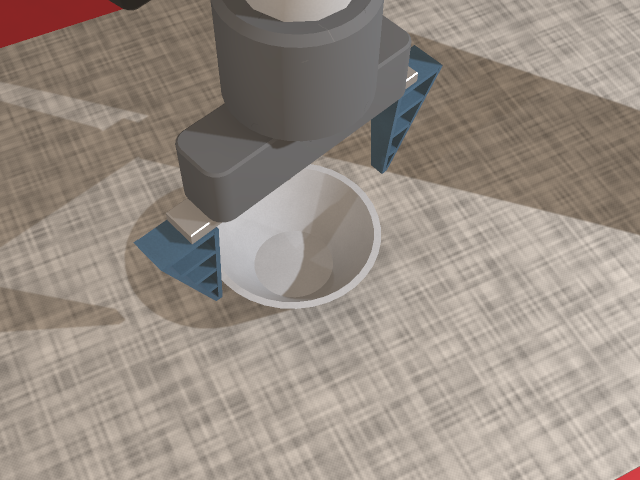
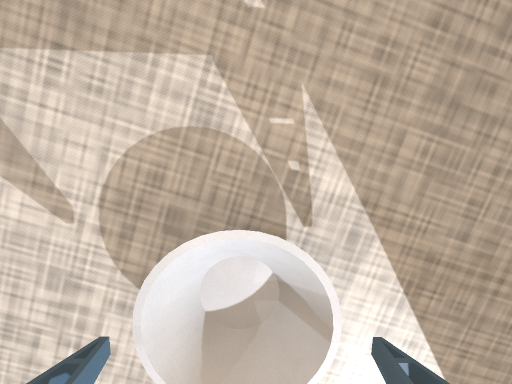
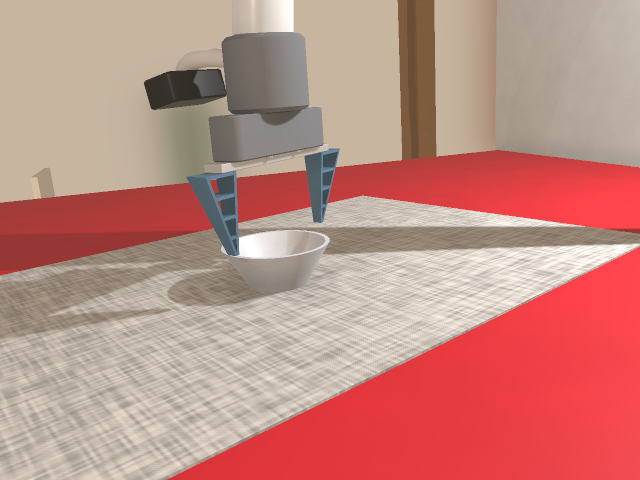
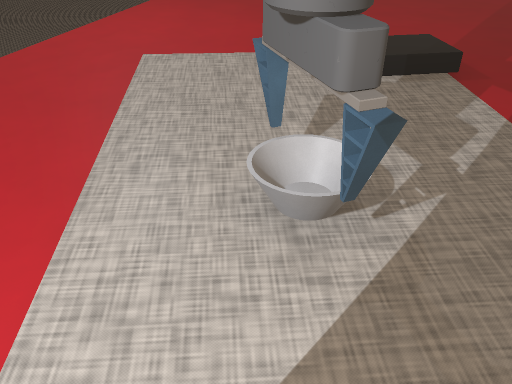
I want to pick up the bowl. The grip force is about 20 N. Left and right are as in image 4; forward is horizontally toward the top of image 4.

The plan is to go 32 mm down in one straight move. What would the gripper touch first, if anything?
Nothing
